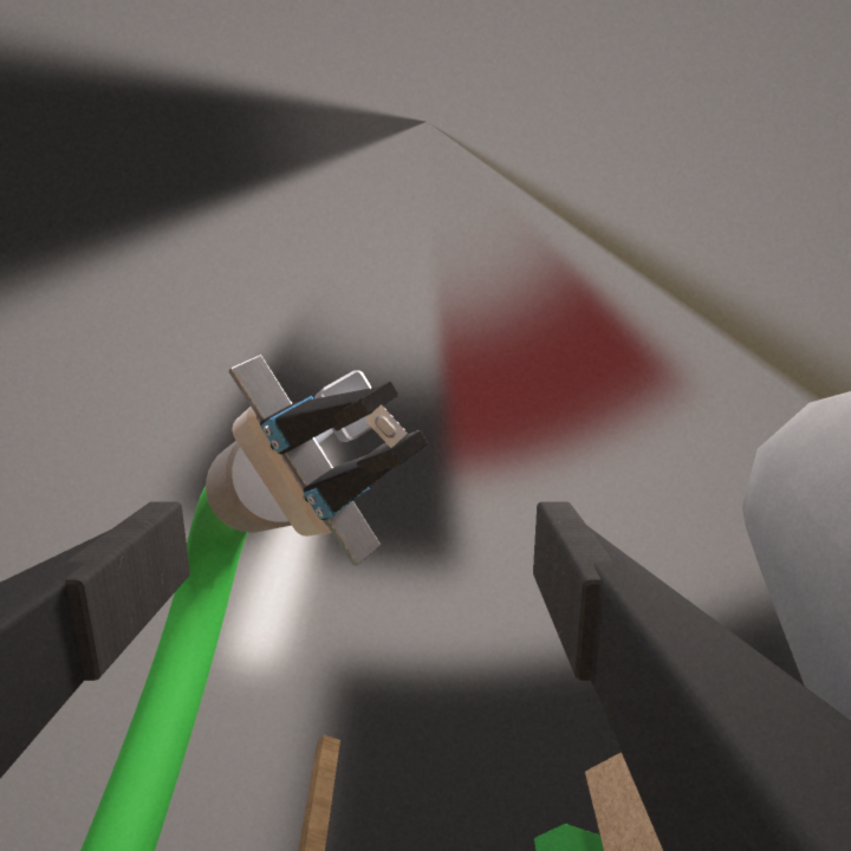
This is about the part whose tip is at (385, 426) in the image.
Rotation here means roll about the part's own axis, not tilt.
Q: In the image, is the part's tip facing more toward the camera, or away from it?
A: toward
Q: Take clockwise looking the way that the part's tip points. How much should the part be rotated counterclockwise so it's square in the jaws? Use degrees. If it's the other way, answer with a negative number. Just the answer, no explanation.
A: 11.3
